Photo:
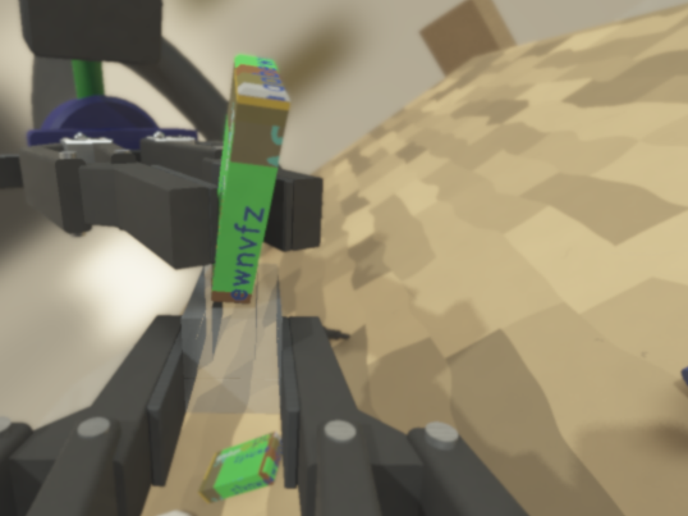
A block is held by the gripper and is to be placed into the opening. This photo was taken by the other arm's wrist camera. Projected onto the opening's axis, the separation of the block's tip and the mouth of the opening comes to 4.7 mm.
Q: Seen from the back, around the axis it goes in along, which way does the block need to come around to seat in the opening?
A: Clockwise
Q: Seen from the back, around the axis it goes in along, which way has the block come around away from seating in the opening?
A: Counterclockwise
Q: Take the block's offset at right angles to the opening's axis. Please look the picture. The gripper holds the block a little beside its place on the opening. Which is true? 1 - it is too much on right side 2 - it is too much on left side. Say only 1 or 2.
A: 2
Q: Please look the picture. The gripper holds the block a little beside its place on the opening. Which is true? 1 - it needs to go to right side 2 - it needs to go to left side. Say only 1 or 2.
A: 1
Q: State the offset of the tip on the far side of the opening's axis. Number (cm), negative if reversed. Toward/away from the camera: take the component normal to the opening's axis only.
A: -0.05
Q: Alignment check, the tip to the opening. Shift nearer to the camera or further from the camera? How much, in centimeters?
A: further, 0.05 cm
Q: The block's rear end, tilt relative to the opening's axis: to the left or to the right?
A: right
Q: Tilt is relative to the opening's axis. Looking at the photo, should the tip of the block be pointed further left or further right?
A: It should be pointed further right.
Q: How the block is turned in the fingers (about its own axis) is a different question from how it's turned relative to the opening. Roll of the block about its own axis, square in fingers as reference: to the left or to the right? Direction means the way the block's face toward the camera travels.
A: left
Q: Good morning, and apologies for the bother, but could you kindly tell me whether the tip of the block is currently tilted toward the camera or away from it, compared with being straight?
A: Away
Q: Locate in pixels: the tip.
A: [229, 269]
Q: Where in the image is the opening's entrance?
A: [237, 286]
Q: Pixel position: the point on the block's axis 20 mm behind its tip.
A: [240, 200]
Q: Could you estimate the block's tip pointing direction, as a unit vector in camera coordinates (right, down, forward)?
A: [-0.16, 0.80, 0.58]
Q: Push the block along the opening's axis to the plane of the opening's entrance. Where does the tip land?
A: [229, 287]
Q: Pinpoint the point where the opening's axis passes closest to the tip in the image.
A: [236, 269]
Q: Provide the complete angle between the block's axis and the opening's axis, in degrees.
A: 20°
